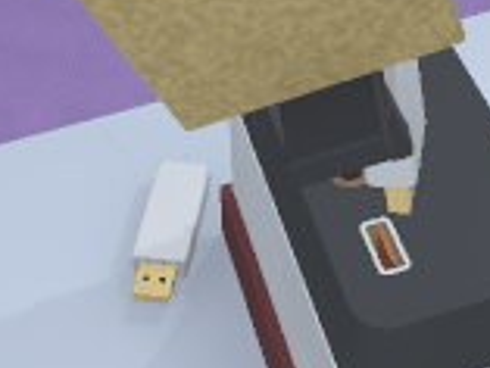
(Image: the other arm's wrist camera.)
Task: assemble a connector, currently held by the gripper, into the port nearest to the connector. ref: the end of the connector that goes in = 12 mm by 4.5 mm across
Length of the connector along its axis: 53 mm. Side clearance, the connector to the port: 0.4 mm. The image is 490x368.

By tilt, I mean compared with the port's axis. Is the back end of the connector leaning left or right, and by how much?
Left, 10°
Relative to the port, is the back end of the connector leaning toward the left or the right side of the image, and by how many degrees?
Toward the left side, 10 degrees
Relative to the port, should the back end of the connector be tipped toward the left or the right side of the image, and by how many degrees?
Toward the right side, 10 degrees
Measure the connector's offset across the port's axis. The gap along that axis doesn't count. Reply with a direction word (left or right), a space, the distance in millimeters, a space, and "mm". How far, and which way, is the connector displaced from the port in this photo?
right 2.6 mm
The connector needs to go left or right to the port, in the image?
Left
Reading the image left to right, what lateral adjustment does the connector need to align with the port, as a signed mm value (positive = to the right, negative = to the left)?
-2.6 mm
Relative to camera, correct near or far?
Far
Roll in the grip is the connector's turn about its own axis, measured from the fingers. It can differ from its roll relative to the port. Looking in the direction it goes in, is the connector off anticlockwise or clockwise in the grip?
clockwise
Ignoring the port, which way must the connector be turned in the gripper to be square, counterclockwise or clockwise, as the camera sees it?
It must be turned counterclockwise in the gripper.
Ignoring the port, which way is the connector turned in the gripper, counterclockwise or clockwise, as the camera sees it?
It's turned clockwise in the gripper.
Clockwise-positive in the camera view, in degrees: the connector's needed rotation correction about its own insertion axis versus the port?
-29°
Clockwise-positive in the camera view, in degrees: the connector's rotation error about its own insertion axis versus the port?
29°
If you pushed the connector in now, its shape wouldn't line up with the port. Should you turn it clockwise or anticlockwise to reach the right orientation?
Turn it anticlockwise.
